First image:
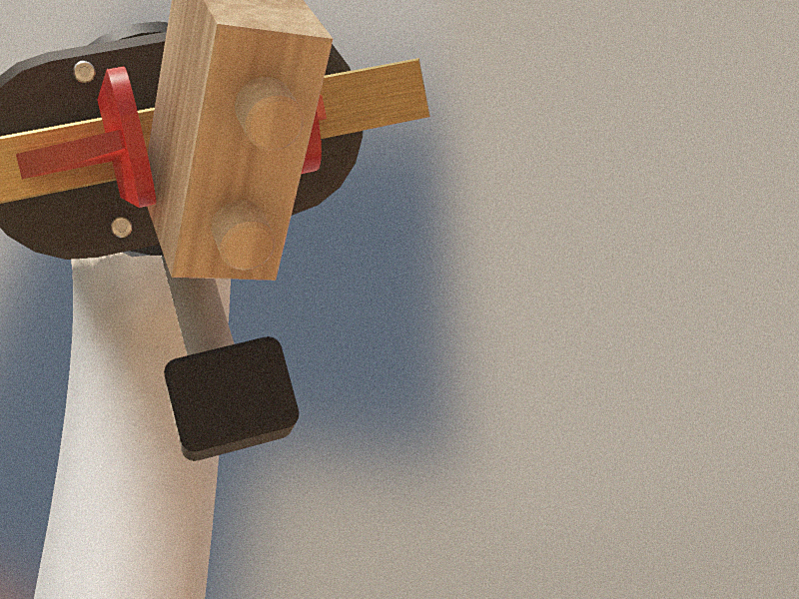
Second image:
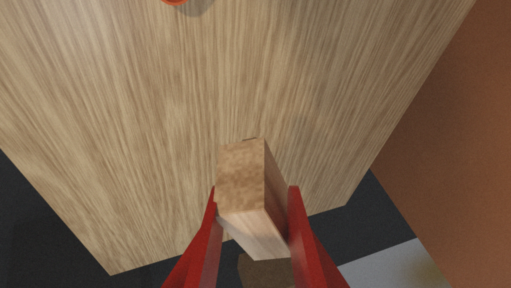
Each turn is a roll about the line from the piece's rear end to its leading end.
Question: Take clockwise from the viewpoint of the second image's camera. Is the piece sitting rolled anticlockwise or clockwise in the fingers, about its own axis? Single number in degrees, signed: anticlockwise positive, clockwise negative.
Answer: +18
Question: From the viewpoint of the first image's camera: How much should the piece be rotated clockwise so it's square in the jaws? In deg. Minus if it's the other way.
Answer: -18
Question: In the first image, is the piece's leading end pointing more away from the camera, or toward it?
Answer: Toward
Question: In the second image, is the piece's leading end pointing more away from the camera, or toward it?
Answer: Away
